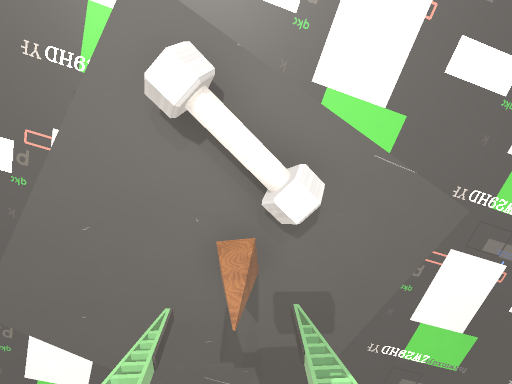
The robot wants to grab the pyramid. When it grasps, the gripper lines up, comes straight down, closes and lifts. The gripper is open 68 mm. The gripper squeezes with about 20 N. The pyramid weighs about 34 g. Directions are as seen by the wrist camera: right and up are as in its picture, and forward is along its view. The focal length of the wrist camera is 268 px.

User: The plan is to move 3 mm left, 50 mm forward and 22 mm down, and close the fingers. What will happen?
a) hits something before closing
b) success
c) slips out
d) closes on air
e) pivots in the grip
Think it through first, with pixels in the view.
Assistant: Open fingertips: (189, 312) and (278, 309)
Their height above the table: 79 mm
Way in: clear.
The fingers overlap it by 19 mm from their tips.
Width at the pads: 9 mm
Once gripped, the pads press on it about 10° from head-on.
Weight: about 34 g
Center of mass: (237, 270), 1 mm horizontally from the middle of where it's gripped
The pads can hold that.
Answer: b
